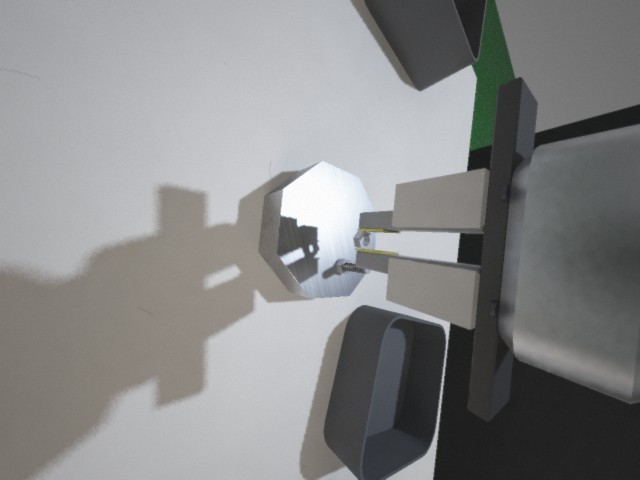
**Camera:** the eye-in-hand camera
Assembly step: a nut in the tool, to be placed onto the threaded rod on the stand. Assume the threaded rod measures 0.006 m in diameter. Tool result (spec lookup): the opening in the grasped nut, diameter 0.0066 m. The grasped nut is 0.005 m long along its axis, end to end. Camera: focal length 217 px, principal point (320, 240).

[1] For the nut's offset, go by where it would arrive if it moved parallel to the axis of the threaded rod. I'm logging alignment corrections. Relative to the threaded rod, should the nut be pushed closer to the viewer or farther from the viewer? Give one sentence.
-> It should be pushed farther from the viewer.
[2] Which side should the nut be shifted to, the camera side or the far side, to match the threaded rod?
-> The far side, 10.4 mm.
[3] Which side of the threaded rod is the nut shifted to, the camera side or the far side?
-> The camera side, 10.4 mm.
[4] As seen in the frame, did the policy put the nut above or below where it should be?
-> Above
